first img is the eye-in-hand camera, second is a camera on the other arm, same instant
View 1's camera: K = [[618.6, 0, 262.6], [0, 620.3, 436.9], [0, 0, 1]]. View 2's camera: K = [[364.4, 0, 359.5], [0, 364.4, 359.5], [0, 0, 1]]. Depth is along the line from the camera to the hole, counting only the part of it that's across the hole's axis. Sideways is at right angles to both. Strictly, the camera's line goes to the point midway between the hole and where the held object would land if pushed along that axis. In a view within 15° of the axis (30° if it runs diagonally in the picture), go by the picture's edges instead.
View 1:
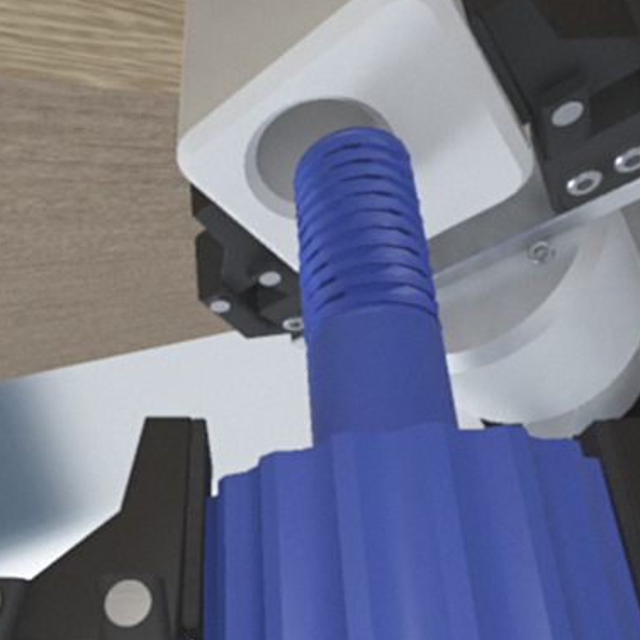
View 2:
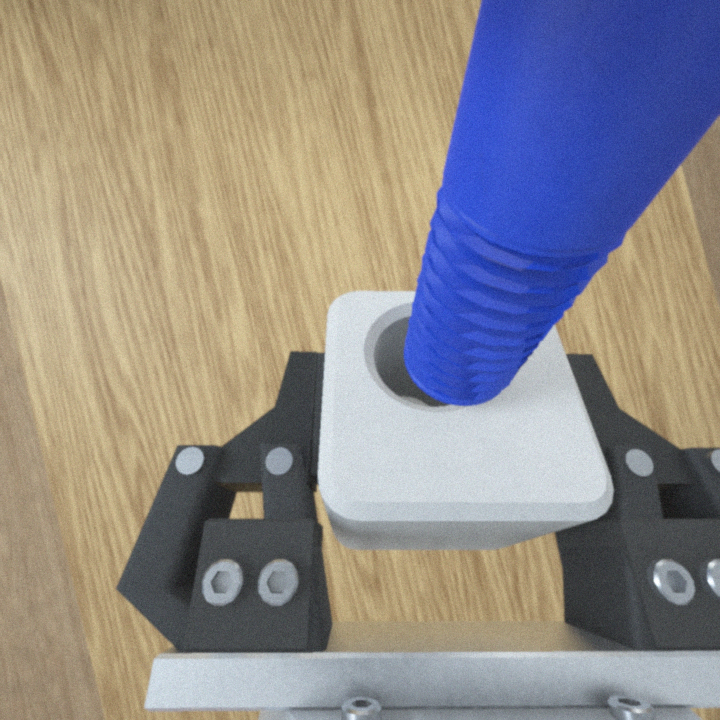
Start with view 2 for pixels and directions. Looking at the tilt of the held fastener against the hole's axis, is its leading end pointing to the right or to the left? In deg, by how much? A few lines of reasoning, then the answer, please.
Leading end at [456, 359]
30 mm back along its center line: [521, 219]
If it were straight, that would be at [519, 215]
The difference has a component of 3.0 px to the right
At about 9.21 px/mm, that's 3.0 / 9.21 = 0.3 mm
Its back end leans asin(0.3 / 30) = 1° that way, so its leading end points to the left
So: 1° left
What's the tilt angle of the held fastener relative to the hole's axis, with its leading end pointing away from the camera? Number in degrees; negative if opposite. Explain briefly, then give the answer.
Leading end at [456, 359]
30 mm back along its center line: [521, 219]
If it were straight, that would be at [519, 215]
The difference has a component of 3.1 px nearer to the camera
At about 5.28 px/mm, that's 3.1 / 5.28 = 0.6 mm
Its back end leans asin(0.6 / 30) = 1° that way, so its leading end points further from the camera
So: 1
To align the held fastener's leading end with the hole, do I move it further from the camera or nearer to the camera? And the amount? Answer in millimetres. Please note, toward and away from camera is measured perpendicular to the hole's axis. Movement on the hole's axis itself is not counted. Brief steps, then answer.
View 2: leading end at [456, 359], hole at [430, 351]
View 1: leading end at [351, 174], hole at [320, 165]
Let g be the gap along the axis, d the offset away from view 2's camera, and s the offset to the right in view 2
s ≈ 4.9 mm
In view 2 it looks 0.0 mm out along the axis: 0.59 g + 0.81 d - 0.05 s = 0.0
In view 1 it looks 1.9 mm out along the axis: 0.66 g - 0.74 d - 0.1 s = 1.9
Solving: g = 2.2 mm, d = -1.3 mm
So: 1.3 mm further
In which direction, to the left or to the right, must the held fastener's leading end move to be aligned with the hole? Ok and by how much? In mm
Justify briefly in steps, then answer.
Leading end at [456, 359], hole at [430, 351]
Gap along the axis ≈ 2.2 mm
Pushed straight in, it lands at [453, 365]
Its miss has a component of 26.6 px to the right
Scale that way ≈ 5.38 px/mm
Offset = 26.6 / 5.38 = 4.9 mm
So: 4.9 mm left
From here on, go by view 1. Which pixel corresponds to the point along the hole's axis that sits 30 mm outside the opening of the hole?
[331, 312]
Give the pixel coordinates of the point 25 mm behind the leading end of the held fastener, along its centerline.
[366, 298]
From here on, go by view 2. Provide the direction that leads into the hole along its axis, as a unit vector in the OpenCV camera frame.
[-0.02, 0.54, 0.84]
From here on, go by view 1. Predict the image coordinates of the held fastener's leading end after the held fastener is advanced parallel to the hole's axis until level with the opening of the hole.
[350, 164]
